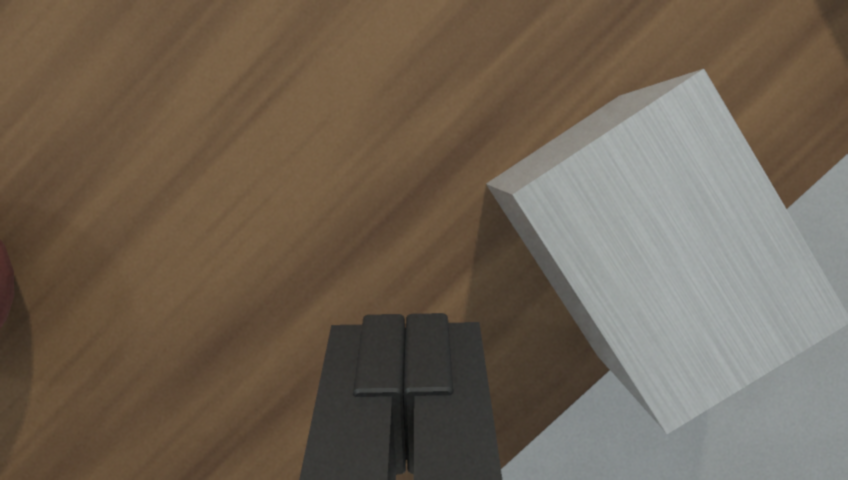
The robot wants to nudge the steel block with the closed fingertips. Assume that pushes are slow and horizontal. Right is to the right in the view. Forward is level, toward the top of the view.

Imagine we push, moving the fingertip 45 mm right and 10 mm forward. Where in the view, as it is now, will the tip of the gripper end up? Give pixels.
[617, 308]

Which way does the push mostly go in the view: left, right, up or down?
right

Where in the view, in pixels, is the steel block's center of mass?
[639, 241]

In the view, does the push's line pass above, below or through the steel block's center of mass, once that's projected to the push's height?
Below it

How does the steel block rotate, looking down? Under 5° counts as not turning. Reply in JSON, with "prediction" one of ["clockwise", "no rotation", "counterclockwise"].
{"prediction": "counterclockwise"}
